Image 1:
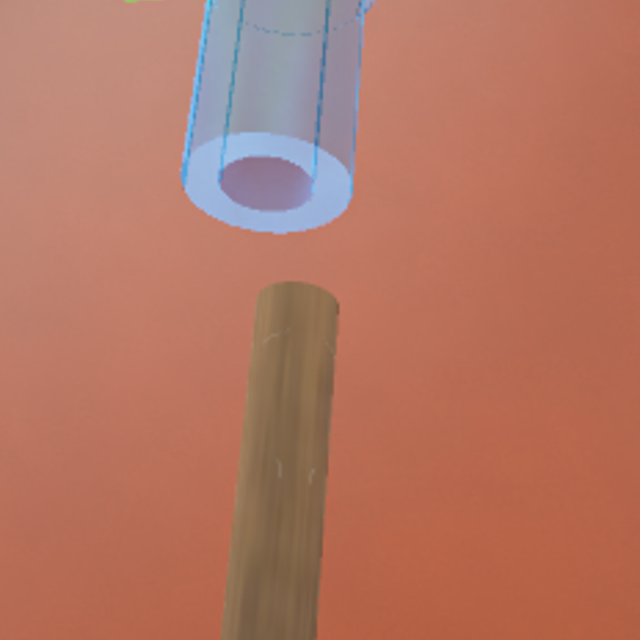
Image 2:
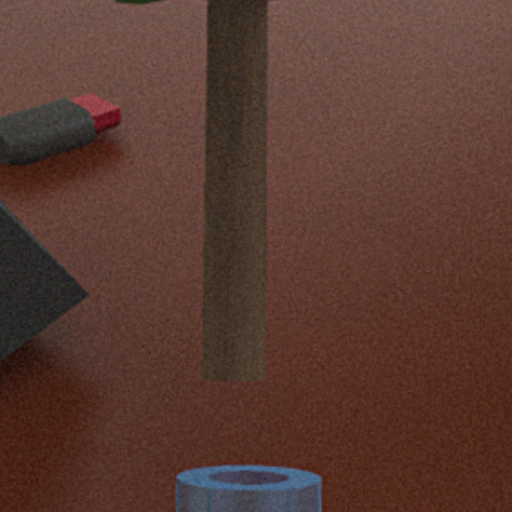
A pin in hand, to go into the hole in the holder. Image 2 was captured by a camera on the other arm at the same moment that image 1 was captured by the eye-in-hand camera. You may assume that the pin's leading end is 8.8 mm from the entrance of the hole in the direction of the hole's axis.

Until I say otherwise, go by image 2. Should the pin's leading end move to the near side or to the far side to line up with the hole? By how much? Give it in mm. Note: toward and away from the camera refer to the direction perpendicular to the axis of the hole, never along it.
Near side, 4.2 mm
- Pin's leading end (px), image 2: [233, 378]
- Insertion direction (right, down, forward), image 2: [-0.01, 0.98, -0.18]
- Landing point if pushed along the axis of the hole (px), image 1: [305, 209]
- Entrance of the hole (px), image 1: [266, 184]
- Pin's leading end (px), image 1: [297, 303]
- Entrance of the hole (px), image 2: [248, 477]
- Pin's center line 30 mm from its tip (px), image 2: [236, 85]
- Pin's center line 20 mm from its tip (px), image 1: [275, 554]
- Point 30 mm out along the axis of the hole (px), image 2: [251, 164]
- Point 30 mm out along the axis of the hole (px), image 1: [227, 548]
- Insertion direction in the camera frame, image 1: [0.12, -0.72, 0.69]
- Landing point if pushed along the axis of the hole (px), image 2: [232, 469]
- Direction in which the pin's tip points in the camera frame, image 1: [0.12, -0.72, 0.69]
